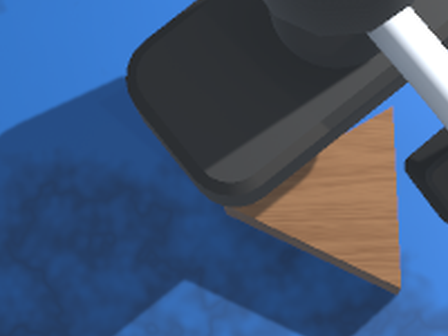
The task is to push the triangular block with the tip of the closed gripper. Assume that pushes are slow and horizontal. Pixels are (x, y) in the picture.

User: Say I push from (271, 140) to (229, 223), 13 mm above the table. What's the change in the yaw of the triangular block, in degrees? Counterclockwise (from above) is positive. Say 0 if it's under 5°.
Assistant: 18
